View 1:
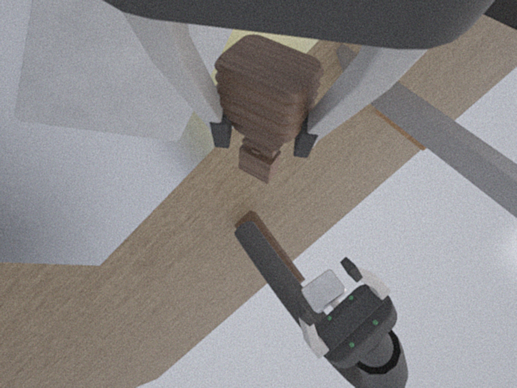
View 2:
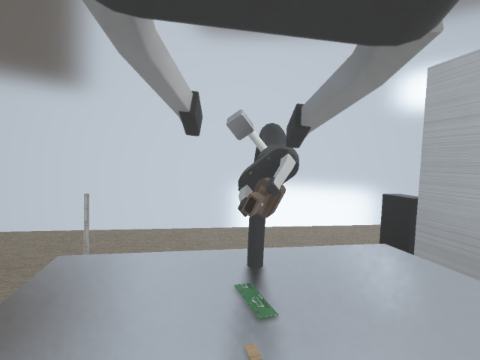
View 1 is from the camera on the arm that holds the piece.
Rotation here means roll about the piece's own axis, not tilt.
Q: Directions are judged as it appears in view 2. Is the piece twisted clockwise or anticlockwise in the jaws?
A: Anticlockwise

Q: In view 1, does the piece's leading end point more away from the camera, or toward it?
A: Away
